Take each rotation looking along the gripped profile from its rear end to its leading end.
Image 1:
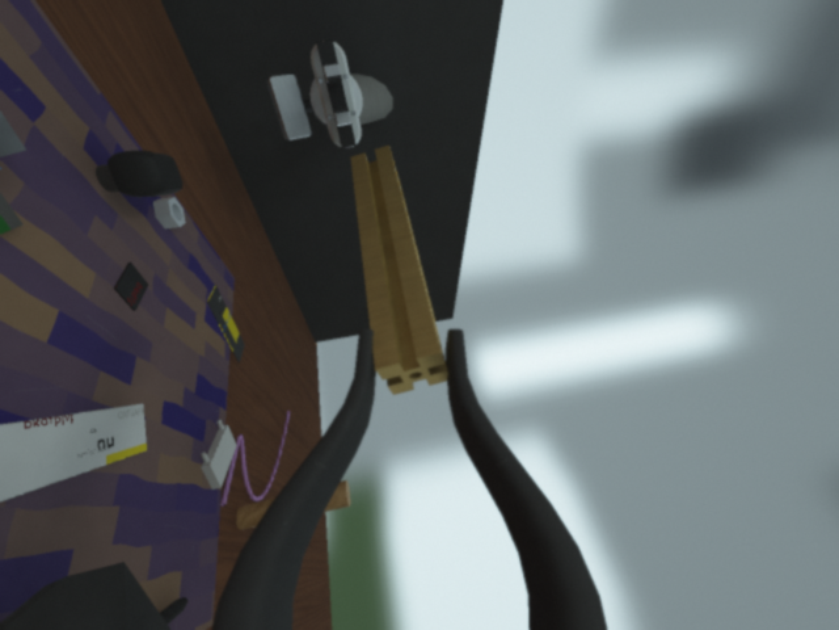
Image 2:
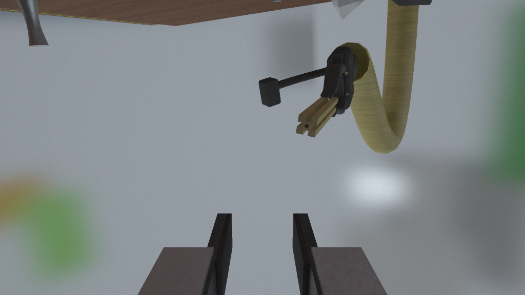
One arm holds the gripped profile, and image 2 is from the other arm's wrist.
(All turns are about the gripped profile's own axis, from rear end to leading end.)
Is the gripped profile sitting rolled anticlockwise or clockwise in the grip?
Anticlockwise
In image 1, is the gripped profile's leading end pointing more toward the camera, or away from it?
Away
